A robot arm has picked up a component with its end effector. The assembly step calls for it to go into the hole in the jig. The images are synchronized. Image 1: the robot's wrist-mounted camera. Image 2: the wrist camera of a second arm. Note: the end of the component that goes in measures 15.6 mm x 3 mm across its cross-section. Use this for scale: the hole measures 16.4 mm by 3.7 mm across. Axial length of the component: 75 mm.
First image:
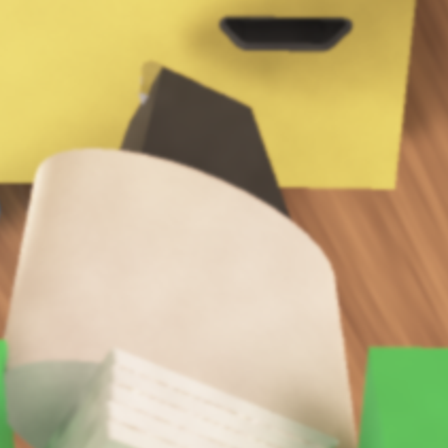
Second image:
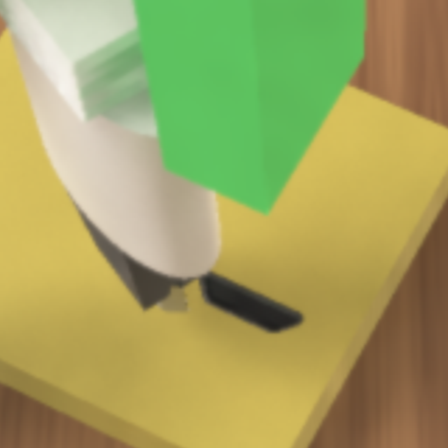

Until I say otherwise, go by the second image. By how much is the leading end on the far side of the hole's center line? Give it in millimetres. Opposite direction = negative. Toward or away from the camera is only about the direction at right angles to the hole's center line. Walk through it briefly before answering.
The second image: leading end at (152, 284), hole at (246, 304)
The first image: leading end at (190, 87), hole at (285, 34)
Let g be the gap along the axis, d the offset away from the second image's camera, and s the offset to the right in the second image
s ≈ -13.3 mm
In the second image it looks 4.5 mm out along the axis: 0.45 g + 0.89 d + 0.05 s = 4.5
In the first image it looks 5.5 mm out along the axis: 0.47 g - 0.77 d - 0.43 s = 5.5
Solving: g = 4.9 mm, d = 3.3 mm
Answer: 3.3
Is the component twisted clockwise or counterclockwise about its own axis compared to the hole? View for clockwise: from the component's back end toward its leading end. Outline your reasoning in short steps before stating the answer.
Across its leading end, its midline runs from (145, 288) to (159, 280)
Matched to the hole, that would run from (148, 291) to (157, 277)
So it's rolled about 27° clockwise
Answer: clockwise
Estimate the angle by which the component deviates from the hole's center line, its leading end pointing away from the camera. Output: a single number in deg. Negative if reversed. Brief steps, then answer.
If it were straight, the component would be seen about 28° from end-on
It's seen about 28° from end-on
Its back end leans 28 - 28 = 0°
Answer: 0
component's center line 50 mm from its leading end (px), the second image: (109, 94)
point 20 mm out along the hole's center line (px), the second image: (239, 241)
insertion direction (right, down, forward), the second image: [-0.02, 0.38, 0.92]
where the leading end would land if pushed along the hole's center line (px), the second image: (156, 299)
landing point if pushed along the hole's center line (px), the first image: (190, 68)
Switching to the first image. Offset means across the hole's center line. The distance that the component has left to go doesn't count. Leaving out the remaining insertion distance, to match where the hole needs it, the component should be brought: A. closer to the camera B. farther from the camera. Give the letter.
A
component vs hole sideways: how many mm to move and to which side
12.9 mm, right
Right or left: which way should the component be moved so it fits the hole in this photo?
right
